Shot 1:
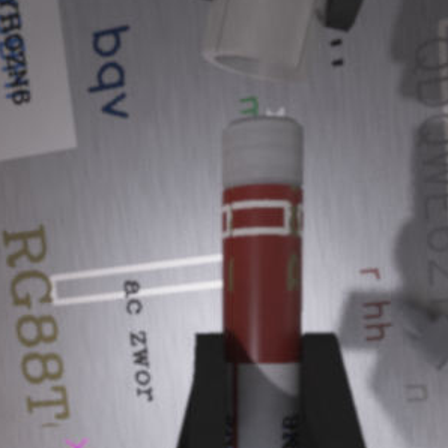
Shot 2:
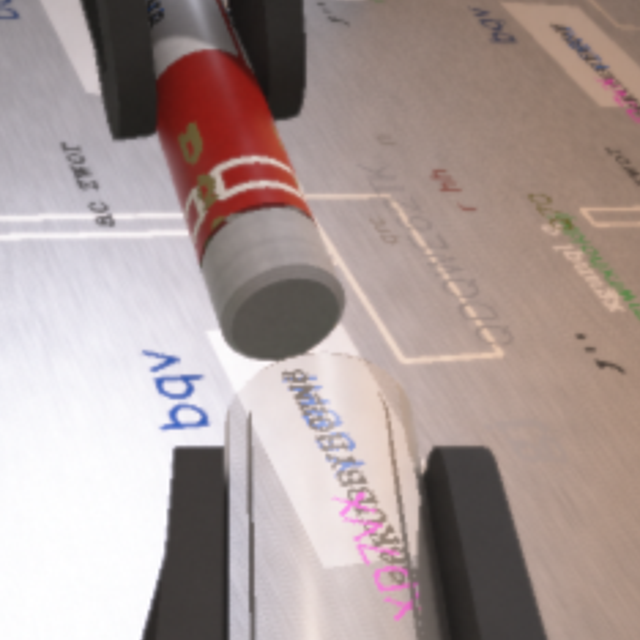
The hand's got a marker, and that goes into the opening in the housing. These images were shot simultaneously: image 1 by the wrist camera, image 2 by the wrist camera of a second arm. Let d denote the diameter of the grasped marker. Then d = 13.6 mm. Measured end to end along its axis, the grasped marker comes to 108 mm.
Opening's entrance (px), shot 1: (255, 68)
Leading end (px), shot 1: (262, 125)
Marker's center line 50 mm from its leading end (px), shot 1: (261, 422)
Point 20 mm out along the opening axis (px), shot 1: (228, 185)
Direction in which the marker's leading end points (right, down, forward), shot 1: [0.00, -1.00, -0.08]
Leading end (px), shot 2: (285, 321)
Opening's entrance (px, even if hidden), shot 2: (318, 427)
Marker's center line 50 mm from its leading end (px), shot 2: (186, 51)
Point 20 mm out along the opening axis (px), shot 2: (309, 317)
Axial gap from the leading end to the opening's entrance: 9.6 mm
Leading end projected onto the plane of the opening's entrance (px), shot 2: (288, 376)
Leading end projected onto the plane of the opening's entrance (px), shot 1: (277, 65)

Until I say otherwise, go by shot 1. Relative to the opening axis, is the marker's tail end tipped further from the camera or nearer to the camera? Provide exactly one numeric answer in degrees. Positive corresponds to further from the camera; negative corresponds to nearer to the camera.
-10

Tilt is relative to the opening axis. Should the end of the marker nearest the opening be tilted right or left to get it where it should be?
right

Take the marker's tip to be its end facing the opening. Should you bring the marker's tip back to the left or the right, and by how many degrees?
The right, 13°

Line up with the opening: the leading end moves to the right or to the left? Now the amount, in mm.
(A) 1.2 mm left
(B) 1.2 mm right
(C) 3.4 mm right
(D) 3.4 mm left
D

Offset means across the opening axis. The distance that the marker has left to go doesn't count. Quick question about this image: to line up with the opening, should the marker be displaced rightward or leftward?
It should be displaced leftward.

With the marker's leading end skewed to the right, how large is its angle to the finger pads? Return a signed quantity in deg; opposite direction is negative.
0

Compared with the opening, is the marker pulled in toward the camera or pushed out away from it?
Pulled in
